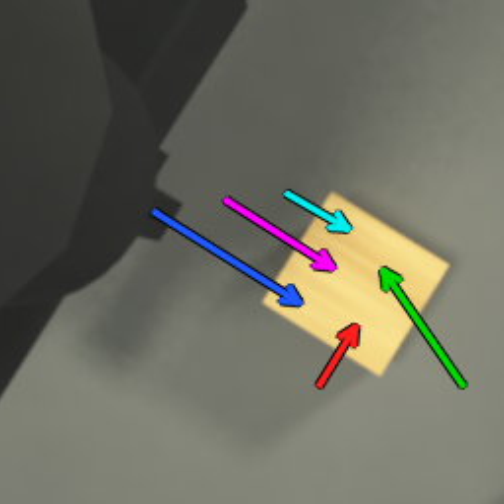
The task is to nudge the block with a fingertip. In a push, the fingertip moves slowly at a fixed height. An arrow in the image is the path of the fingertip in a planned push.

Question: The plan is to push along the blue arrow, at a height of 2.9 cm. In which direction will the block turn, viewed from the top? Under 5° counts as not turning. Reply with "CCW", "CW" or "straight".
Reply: CCW
